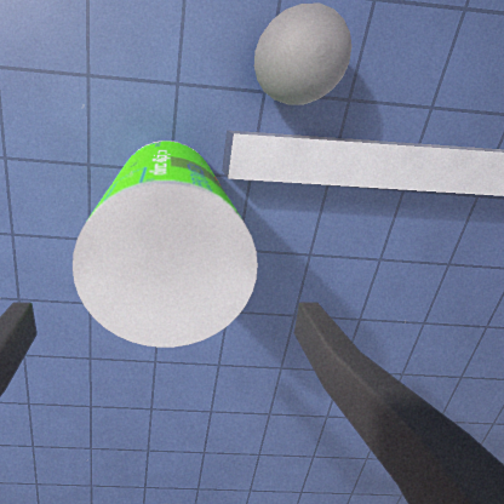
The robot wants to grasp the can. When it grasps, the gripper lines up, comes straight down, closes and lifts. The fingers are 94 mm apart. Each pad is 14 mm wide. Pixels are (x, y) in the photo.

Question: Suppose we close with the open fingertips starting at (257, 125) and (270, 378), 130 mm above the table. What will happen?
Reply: The fingers miss it, and close on air.
